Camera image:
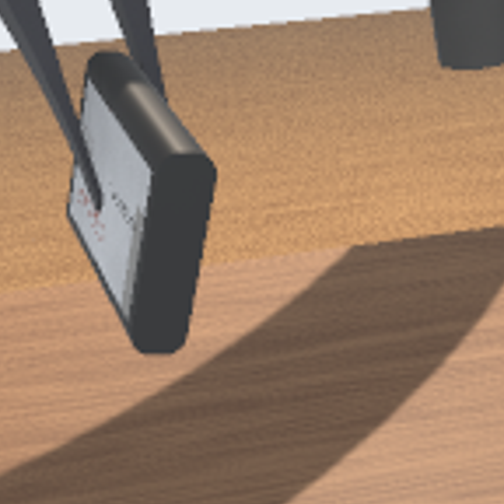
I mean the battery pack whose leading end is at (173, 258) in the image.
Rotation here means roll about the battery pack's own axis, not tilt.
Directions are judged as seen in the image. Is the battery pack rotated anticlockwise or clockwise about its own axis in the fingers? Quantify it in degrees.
19° clockwise
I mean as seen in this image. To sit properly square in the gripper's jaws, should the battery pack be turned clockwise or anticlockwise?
anticlockwise
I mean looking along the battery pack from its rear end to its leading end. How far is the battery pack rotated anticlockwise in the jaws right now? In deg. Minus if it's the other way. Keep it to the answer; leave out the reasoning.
19
